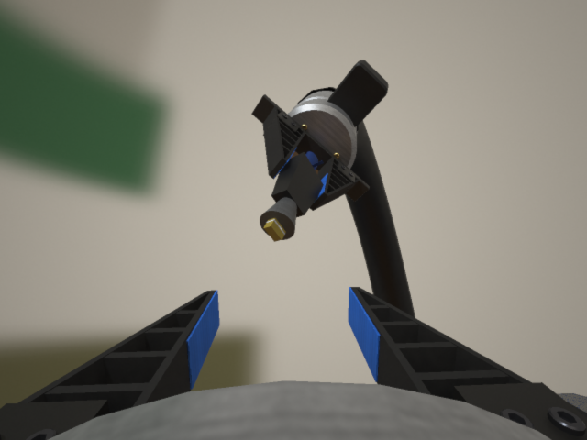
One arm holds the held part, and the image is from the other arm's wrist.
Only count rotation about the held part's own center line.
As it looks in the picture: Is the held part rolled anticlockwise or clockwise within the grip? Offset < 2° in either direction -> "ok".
Clockwise
